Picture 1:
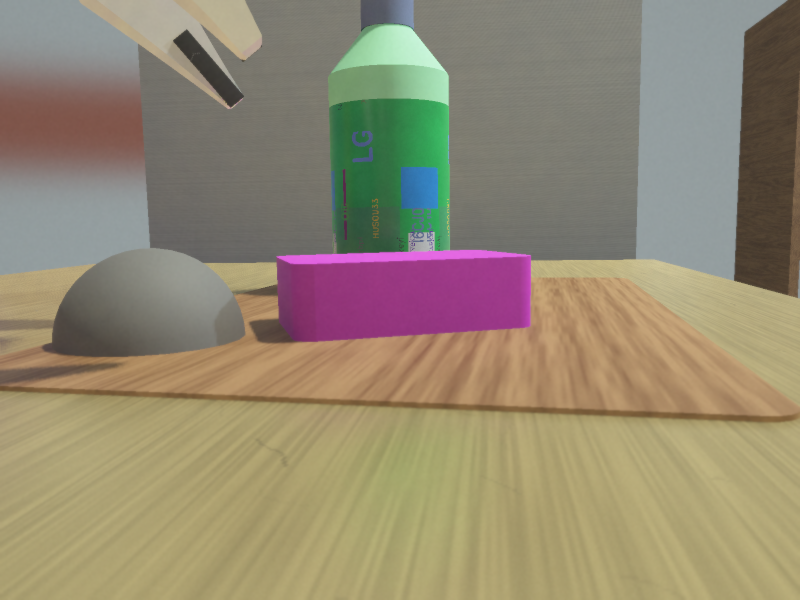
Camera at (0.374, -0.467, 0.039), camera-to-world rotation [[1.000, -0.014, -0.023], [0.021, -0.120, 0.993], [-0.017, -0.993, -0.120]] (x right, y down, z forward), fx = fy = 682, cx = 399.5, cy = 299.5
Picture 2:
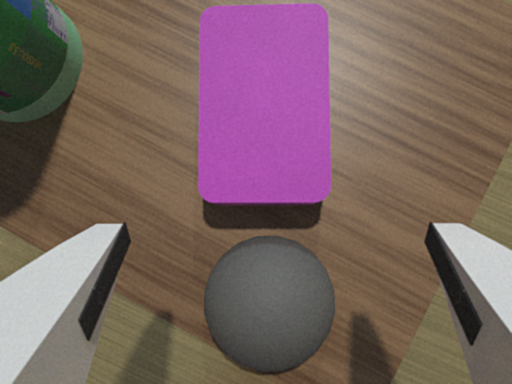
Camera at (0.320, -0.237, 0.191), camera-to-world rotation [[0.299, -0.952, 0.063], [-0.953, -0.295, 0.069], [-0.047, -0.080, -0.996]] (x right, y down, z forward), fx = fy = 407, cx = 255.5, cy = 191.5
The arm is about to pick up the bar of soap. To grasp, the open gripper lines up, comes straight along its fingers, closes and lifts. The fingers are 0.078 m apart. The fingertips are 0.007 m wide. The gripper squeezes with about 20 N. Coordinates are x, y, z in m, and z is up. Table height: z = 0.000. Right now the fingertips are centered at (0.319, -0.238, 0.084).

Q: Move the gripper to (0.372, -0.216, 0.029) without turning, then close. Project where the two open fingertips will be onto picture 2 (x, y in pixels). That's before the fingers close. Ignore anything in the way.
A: (167, 89) and (358, 86)

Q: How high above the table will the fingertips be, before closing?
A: 0.029 m

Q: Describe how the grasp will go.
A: The fingers miss it, and close on air.
